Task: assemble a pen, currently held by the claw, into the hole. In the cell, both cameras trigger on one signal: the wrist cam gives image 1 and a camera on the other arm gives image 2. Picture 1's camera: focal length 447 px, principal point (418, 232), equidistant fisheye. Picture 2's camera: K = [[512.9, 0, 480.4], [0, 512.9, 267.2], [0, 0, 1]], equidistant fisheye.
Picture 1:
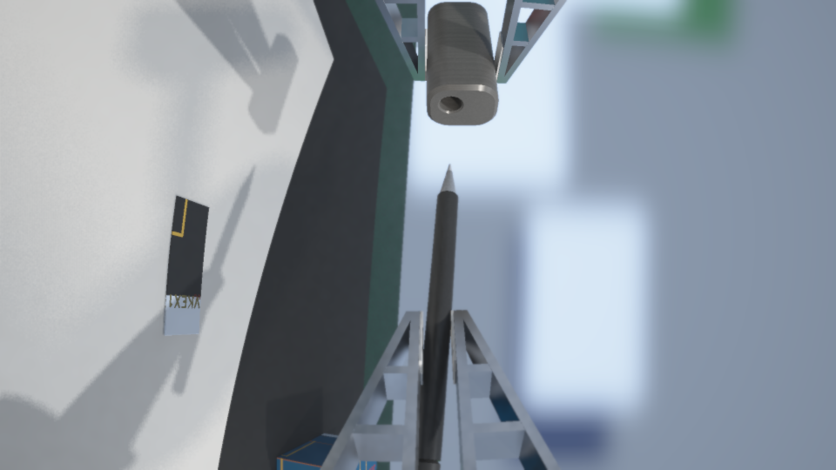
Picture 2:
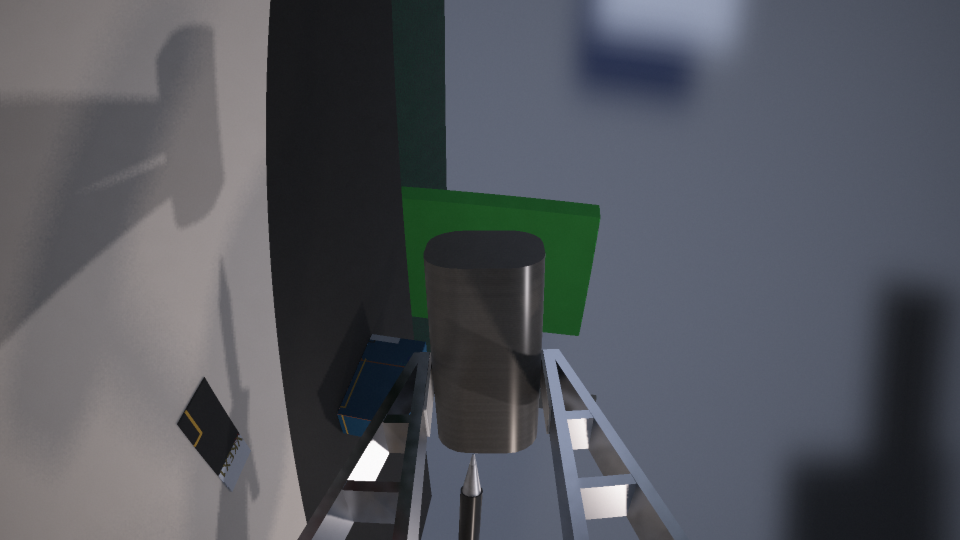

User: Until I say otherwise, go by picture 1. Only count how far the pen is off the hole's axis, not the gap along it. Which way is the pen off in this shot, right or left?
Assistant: It's off to the left.

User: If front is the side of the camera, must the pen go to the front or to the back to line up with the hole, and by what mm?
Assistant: To the front, 11.2 mm.

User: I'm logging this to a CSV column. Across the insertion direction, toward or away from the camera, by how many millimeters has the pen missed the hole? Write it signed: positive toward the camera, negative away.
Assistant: -11.2

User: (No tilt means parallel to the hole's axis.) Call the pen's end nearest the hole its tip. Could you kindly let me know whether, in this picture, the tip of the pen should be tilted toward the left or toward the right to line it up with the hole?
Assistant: The tip should be tilted toward the left.

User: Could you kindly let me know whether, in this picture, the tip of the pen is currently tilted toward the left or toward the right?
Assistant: The tip is tilted toward the right.

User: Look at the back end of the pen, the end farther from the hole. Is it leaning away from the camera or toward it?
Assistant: Toward it

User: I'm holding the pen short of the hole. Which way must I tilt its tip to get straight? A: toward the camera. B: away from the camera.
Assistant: A
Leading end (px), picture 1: (449, 164)
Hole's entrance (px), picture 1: (450, 105)
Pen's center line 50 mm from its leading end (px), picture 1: (441, 284)
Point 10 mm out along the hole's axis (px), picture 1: (451, 125)
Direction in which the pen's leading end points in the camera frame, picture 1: [0.09, -0.83, 0.55]
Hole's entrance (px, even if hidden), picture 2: (471, 432)
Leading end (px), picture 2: (473, 454)
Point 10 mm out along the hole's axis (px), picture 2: (472, 457)
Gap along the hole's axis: 19.6 mm
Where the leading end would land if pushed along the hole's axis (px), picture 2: (471, 407)
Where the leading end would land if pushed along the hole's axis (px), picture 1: (449, 123)

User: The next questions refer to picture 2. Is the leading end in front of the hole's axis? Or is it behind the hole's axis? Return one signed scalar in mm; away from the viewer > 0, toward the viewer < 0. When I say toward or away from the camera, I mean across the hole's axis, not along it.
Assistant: 11.2

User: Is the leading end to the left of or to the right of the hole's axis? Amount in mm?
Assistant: Right, 0.4 mm
